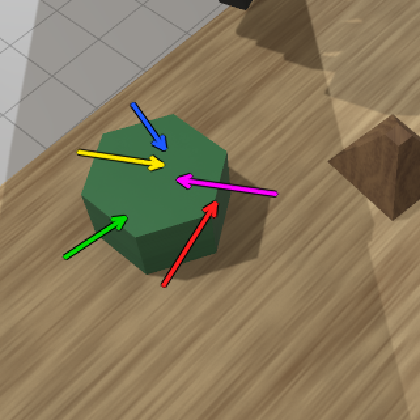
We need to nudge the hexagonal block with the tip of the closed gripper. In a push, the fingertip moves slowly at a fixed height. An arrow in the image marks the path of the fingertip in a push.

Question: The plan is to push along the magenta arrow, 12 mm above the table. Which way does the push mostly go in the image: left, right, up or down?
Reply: left

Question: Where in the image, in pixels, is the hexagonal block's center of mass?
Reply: [160, 193]

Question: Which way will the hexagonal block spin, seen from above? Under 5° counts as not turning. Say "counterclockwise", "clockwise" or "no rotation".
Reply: counterclockwise
